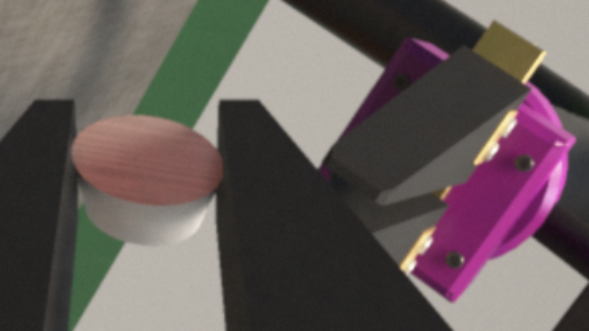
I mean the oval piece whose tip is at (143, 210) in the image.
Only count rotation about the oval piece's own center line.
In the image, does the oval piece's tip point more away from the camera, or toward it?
Away

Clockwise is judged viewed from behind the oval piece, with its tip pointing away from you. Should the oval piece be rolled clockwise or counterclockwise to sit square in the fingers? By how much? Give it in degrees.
Counterclockwise, 9.2°

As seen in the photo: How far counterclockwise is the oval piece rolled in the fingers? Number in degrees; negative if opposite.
-9.2
